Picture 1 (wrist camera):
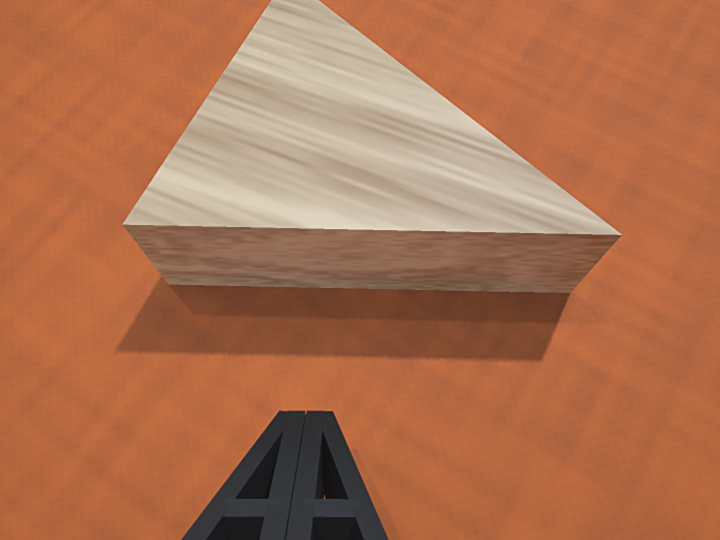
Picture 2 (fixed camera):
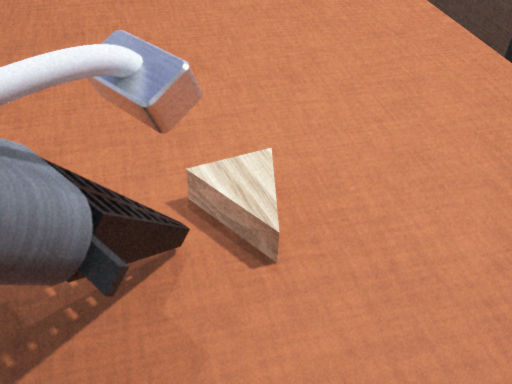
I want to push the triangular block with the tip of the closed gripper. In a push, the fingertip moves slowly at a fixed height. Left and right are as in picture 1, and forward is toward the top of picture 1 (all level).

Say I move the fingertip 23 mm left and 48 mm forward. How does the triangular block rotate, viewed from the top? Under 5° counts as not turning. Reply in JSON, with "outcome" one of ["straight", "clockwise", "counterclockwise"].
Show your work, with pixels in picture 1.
The push goes from (307, 440) to (212, 220).
In picture 1, it goes mostly up.
The center of mass is at (341, 173). Projected to the push's height, it's at (341, 179).
The push's line passes left of the center of mass.
Pushing up, left of the center of mass, turns it clockwise.
Answer: {"outcome": "clockwise"}
